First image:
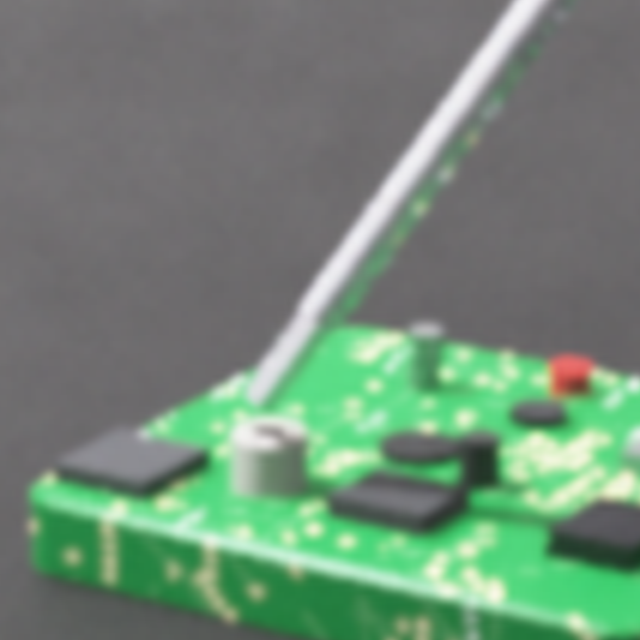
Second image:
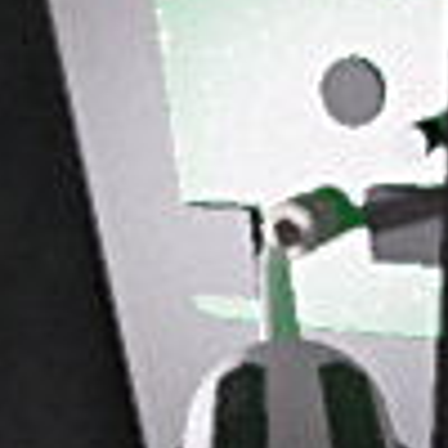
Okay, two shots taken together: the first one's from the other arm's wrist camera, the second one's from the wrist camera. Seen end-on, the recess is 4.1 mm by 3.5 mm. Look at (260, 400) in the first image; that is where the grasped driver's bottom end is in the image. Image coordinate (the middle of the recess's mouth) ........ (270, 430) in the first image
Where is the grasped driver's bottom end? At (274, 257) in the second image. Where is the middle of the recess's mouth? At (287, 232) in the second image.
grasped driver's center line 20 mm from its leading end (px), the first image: (383, 228)
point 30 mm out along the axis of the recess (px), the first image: (275, 91)
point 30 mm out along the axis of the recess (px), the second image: (128, 320)
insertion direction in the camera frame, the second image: [0.51, -0.39, 0.77]
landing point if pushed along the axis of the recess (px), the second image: (289, 249)
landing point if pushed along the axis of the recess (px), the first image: (259, 436)

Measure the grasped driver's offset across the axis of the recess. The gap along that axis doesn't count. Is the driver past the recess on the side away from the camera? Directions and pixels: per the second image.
Yes

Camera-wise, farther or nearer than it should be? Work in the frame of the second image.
Farther

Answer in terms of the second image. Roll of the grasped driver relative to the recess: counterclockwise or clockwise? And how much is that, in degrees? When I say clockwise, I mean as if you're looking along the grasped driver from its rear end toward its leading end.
Can't tell exactly from this view: somewhere between 9° counterclockwise and 45° counterclockwise. A closer look or another angle would help.

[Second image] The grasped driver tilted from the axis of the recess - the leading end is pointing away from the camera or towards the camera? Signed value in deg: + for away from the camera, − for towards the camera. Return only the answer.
32

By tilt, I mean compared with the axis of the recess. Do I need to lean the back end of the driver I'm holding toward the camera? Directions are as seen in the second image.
No.

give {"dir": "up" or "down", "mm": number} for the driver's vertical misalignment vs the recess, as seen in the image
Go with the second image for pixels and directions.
{"dir": "down", "mm": 1.7}

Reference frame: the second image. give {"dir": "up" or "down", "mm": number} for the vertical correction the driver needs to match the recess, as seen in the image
{"dir": "up", "mm": 1.7}
